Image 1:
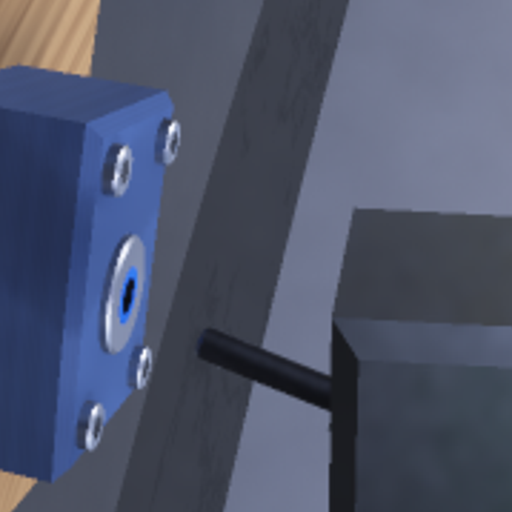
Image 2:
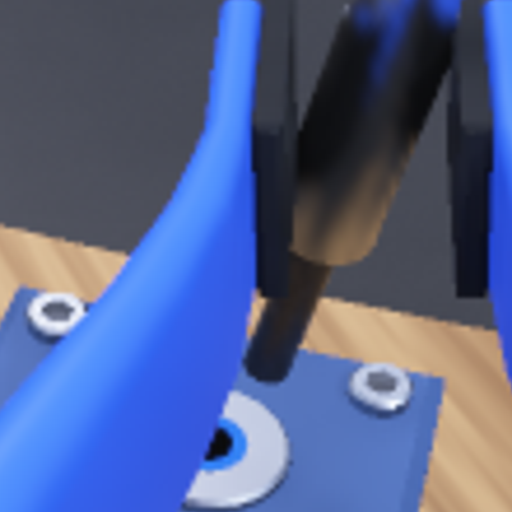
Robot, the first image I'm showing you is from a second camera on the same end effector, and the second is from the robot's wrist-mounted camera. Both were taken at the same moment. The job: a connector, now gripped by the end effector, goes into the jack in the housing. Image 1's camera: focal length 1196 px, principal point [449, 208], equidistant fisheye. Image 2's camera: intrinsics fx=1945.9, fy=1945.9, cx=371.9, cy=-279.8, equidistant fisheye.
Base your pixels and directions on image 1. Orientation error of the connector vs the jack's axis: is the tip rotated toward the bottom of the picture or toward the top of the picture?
Up
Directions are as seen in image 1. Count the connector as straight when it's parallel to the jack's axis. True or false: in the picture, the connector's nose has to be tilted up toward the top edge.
False
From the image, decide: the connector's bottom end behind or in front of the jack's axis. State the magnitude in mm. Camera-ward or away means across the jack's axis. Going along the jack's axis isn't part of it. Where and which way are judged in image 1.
2.2 mm behind
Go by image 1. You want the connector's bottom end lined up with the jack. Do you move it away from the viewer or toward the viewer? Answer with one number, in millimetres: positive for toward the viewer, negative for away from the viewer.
2.2
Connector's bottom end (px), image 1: [200, 340]
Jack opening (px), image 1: [128, 295]
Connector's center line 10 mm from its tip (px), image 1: [277, 372]
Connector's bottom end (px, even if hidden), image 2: [264, 369]
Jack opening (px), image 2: [207, 442]
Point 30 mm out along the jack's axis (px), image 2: [233, 171]
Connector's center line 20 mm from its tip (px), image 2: [330, 206]
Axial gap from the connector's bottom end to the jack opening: 9.2 mm
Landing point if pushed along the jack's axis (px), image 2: [255, 444]
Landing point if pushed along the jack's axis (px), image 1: [126, 325]
